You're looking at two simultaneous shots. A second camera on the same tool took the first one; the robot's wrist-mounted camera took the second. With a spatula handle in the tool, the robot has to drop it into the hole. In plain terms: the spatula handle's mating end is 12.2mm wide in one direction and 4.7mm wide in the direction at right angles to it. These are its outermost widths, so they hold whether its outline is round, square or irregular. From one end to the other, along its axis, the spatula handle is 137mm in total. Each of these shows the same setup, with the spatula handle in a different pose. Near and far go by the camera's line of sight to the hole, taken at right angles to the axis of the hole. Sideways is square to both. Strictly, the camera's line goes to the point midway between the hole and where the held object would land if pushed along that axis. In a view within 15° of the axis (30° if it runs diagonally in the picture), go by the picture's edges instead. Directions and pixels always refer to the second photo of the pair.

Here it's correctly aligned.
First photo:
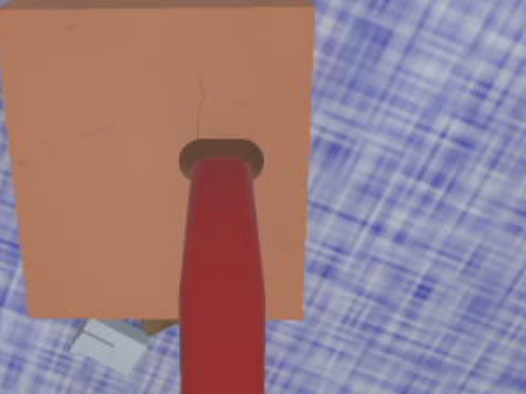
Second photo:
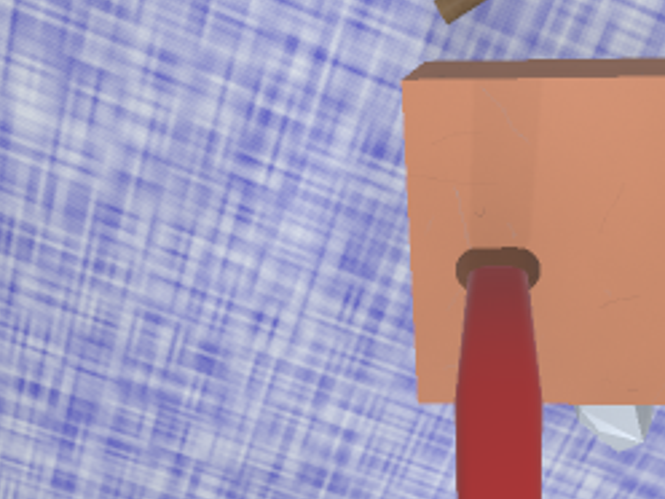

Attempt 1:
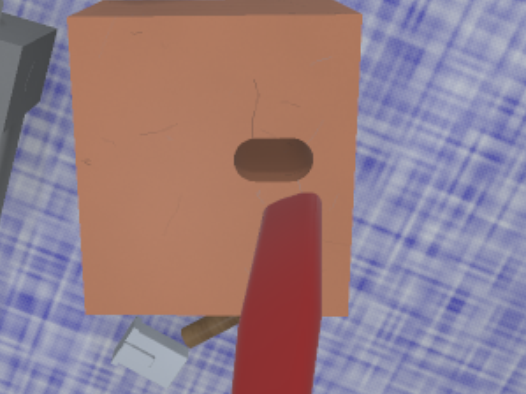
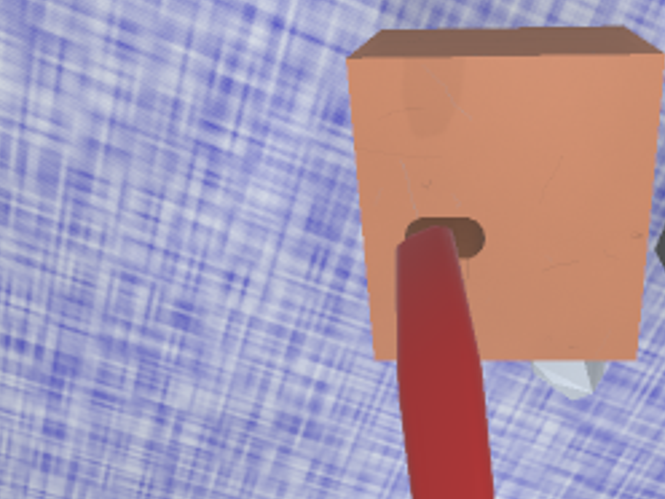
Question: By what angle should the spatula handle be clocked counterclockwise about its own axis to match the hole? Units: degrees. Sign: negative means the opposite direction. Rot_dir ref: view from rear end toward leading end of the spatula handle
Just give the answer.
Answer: -22
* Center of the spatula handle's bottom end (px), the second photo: (423, 236)
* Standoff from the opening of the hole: 11.5 mm

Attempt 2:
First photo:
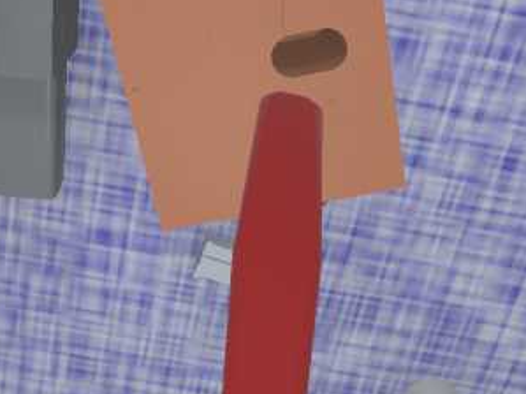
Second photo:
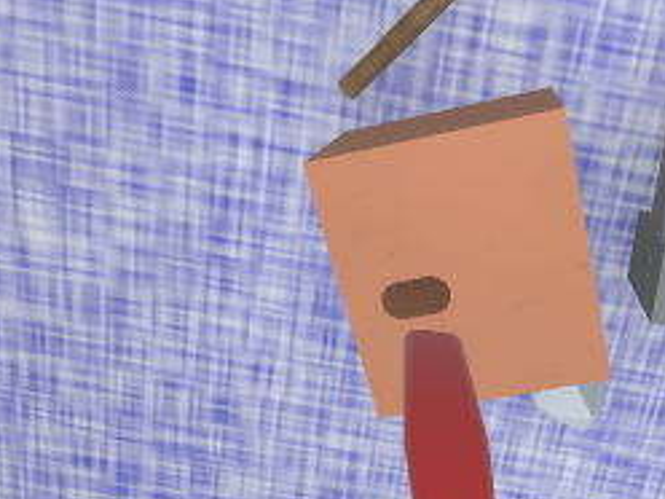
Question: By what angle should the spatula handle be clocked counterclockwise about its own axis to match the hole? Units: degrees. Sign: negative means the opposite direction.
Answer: +22
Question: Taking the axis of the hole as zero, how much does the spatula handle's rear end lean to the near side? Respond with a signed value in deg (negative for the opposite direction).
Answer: +10
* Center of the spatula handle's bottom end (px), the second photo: (432, 337)
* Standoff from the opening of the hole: 26.8 mm

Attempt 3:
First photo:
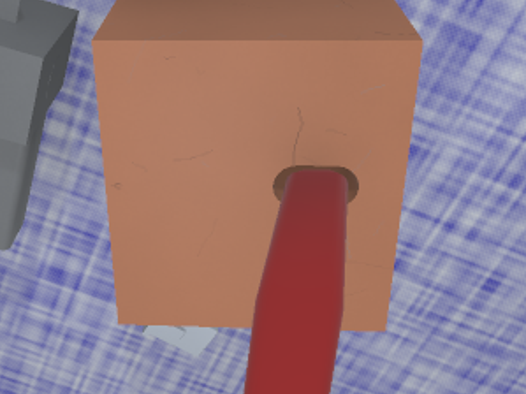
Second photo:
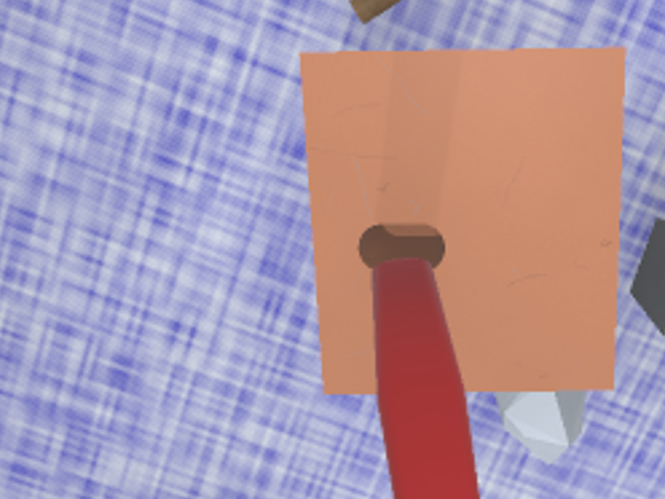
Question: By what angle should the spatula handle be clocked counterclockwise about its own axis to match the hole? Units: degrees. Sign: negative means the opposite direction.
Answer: -3
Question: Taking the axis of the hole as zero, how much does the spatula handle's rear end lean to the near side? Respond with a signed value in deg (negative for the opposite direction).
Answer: -4
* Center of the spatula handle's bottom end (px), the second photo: (401, 264)
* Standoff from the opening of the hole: 1.0 mm

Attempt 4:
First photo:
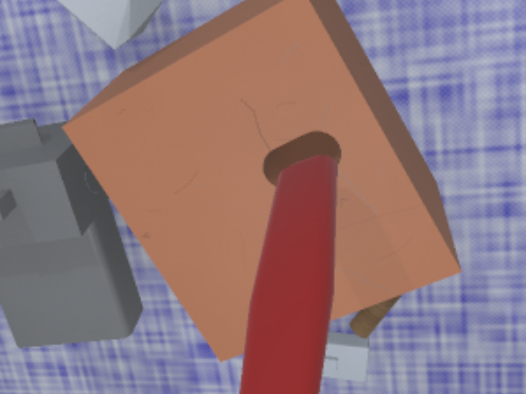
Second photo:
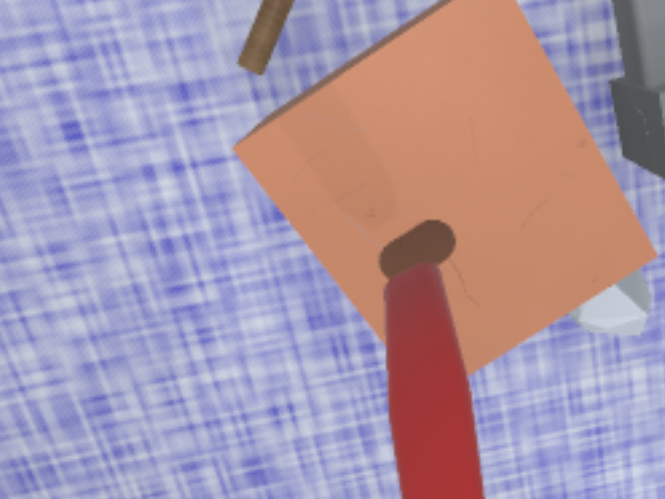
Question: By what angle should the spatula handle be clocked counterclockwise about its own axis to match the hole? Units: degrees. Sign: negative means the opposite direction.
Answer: +7
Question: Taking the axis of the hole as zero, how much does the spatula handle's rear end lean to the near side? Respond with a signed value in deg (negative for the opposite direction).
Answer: -1
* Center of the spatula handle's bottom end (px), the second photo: (411, 274)
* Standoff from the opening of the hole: 7.3 mm
